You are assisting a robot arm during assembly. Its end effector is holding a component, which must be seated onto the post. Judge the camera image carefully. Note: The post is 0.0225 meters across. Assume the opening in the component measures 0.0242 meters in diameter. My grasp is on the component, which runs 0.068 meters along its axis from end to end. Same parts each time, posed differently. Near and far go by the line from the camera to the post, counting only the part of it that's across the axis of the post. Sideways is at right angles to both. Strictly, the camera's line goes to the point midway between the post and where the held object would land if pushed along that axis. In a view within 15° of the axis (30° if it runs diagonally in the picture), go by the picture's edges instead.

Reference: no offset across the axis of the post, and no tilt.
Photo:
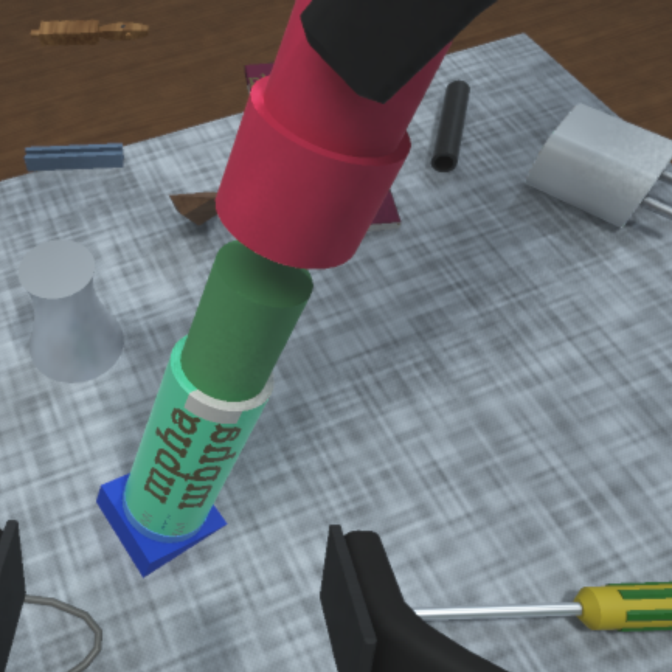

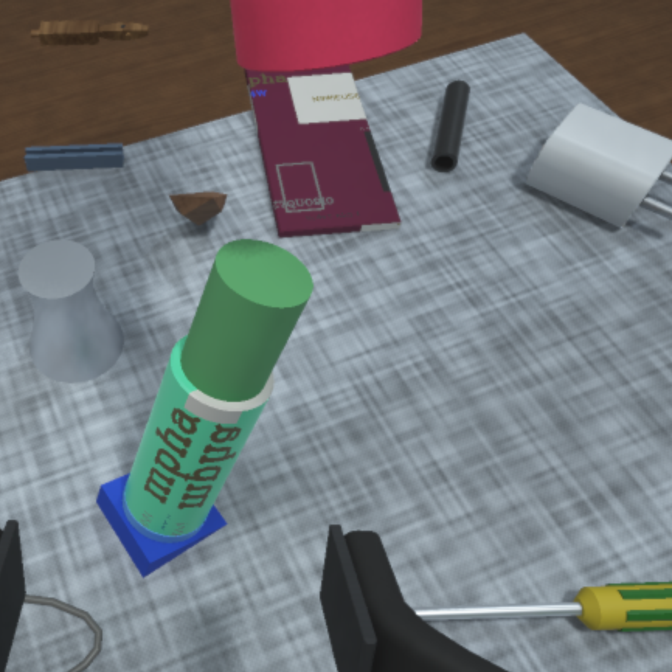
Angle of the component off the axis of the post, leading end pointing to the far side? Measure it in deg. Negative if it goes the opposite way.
-6

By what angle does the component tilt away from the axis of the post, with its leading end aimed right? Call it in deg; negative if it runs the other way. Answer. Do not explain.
26

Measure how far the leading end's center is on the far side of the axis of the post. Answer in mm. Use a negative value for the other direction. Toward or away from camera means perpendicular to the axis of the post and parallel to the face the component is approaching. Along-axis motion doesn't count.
0.4

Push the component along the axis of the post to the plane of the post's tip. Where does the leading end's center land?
[242, 261]

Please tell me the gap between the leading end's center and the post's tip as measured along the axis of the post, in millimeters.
47.3 mm

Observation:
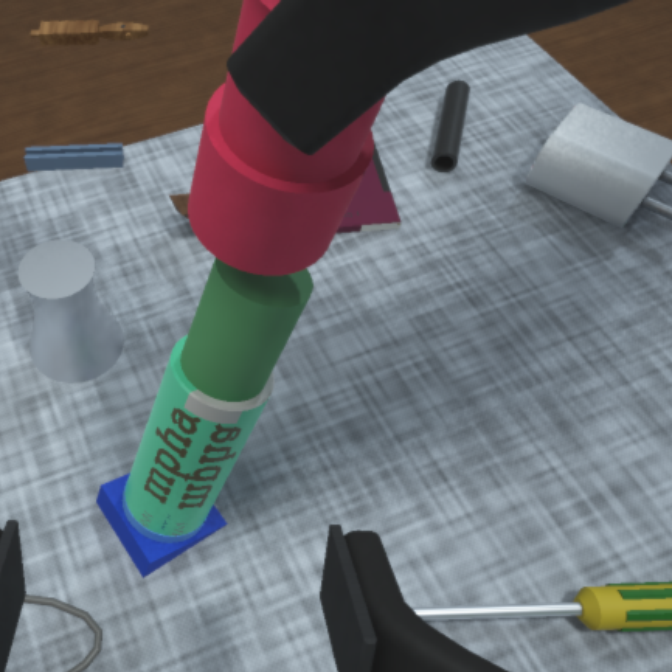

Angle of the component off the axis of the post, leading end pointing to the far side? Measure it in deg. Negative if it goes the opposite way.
15

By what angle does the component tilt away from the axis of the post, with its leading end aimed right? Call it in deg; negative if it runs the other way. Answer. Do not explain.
2

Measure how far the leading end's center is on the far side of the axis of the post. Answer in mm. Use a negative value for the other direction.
0.2

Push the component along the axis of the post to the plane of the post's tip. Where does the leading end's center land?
[242, 262]

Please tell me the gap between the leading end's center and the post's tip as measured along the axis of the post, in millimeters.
12.4 mm

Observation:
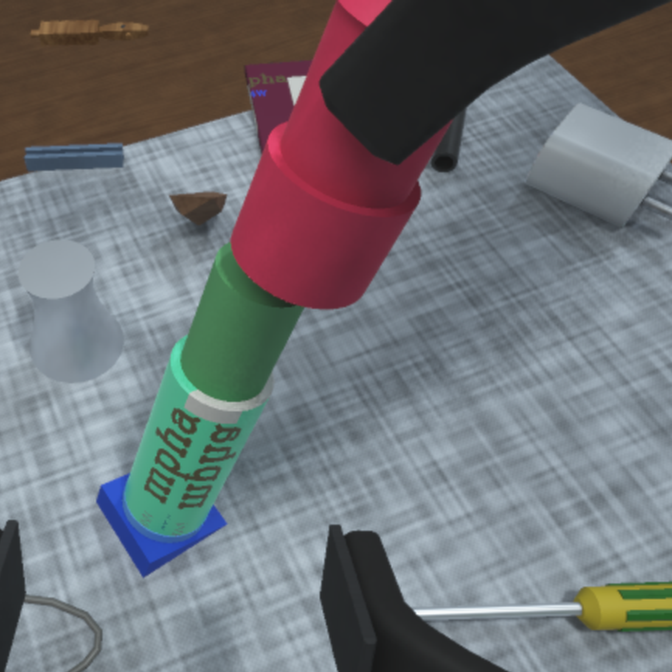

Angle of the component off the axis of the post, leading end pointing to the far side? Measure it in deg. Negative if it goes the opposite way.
1

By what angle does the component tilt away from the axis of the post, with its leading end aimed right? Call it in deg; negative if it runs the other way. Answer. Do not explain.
-1

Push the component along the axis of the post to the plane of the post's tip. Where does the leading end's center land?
[288, 281]

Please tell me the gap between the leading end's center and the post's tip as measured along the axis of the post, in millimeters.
6.4 mm

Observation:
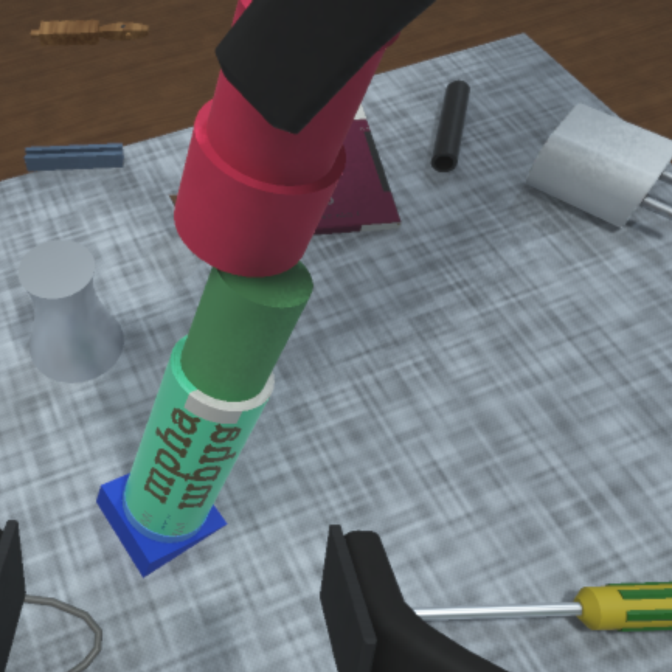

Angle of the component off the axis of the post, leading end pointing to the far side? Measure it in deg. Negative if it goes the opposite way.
9

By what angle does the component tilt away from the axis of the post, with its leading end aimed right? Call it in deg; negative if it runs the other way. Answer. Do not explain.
1

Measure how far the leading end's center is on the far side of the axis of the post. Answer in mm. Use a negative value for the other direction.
7.5

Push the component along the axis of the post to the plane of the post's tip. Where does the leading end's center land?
[235, 239]

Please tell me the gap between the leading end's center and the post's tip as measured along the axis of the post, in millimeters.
3.9 mm

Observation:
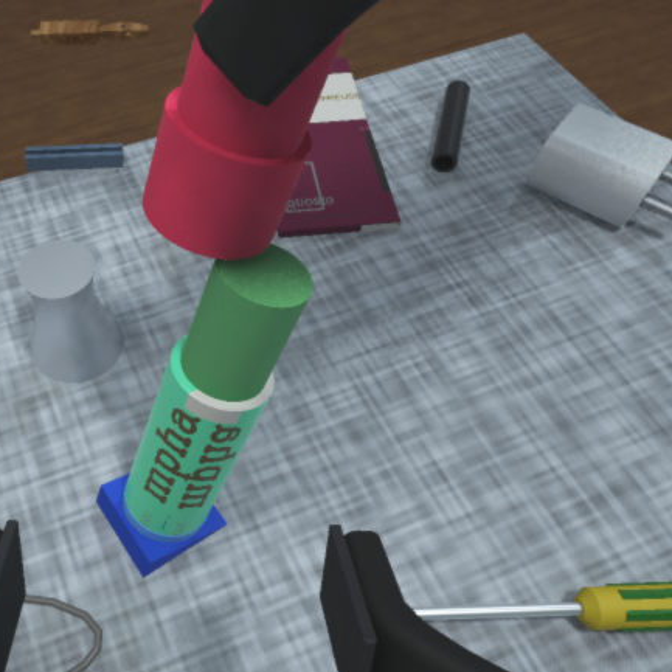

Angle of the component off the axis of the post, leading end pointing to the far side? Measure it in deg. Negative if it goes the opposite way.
0

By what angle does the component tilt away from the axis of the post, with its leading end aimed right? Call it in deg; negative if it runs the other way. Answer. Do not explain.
0

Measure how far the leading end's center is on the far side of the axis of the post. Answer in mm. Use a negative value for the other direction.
8.6

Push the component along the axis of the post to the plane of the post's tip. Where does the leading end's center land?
[205, 225]

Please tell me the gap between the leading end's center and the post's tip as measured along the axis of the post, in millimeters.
2.7 mm

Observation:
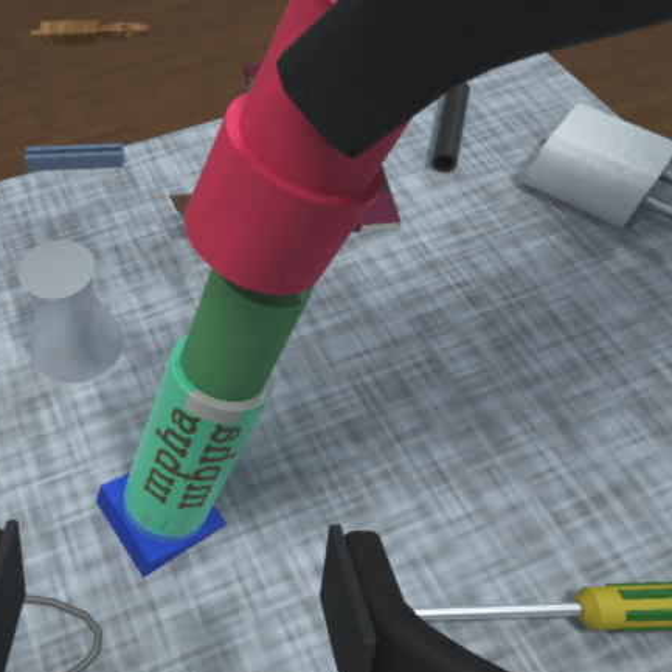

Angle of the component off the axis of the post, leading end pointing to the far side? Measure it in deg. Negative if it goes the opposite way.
4

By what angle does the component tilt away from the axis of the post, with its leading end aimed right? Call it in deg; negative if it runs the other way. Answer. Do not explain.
-6

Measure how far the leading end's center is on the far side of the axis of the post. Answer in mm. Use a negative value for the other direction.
-5.3

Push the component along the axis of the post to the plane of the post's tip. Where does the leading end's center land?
[239, 277]

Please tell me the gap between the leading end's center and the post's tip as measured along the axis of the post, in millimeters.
10.5 mm

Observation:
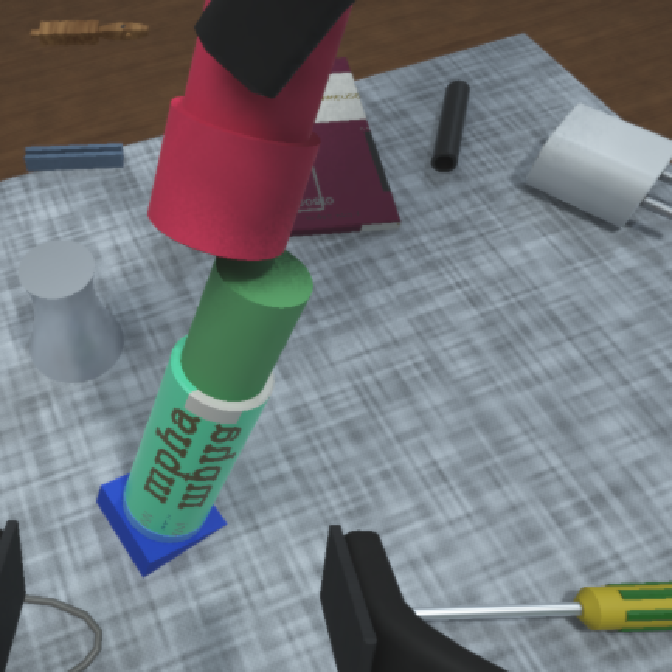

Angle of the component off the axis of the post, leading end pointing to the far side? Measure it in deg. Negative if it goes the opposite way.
-14

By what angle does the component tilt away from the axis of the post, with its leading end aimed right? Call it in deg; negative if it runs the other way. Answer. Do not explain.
4

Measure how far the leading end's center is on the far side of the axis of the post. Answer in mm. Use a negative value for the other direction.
1.5

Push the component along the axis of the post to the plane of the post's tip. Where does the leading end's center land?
[210, 246]

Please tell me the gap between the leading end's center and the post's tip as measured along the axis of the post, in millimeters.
4.9 mm
